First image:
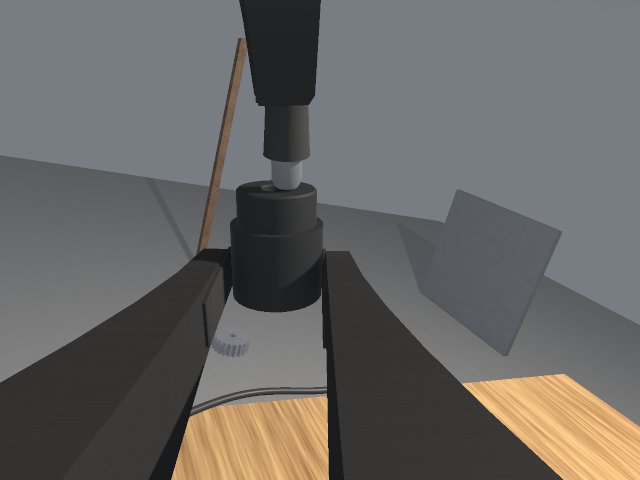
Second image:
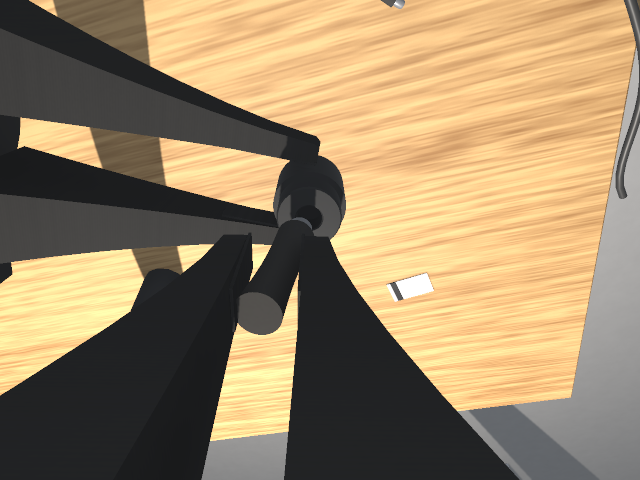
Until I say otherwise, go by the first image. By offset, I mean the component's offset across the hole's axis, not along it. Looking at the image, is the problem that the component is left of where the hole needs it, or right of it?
It's right of it.
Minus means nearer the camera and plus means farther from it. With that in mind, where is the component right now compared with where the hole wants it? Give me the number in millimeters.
-1.8 mm
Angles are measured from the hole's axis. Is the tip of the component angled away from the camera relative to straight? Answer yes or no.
yes
